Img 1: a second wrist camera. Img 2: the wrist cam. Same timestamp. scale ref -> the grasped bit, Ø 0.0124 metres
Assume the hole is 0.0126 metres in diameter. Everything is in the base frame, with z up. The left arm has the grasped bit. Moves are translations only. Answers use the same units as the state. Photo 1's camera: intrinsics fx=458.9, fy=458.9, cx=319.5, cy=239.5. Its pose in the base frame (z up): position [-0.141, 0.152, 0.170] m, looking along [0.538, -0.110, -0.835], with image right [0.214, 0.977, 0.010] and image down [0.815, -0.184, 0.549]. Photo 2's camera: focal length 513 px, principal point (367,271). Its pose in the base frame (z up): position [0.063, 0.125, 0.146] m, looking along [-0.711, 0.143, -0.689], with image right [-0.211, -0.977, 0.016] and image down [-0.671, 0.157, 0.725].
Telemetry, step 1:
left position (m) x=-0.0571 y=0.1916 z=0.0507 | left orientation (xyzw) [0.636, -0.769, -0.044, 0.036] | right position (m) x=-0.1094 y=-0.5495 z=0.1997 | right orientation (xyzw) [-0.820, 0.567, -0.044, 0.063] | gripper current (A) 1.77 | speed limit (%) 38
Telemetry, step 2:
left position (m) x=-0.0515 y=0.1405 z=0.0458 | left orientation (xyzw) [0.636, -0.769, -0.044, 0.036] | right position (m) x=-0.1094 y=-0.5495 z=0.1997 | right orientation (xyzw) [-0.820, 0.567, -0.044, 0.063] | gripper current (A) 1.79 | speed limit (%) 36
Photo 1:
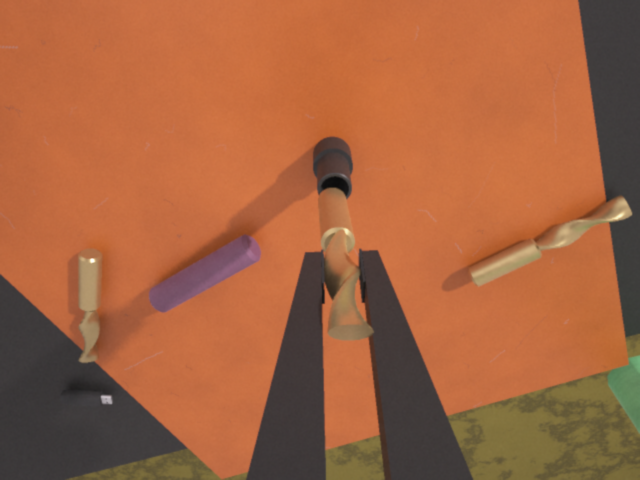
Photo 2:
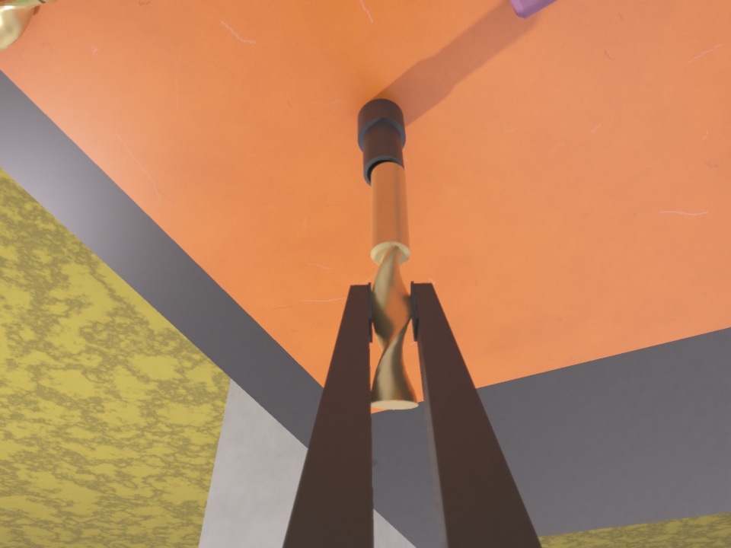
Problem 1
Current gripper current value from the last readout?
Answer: 1.79 A
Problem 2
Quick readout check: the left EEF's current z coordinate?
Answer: 0.0458 m
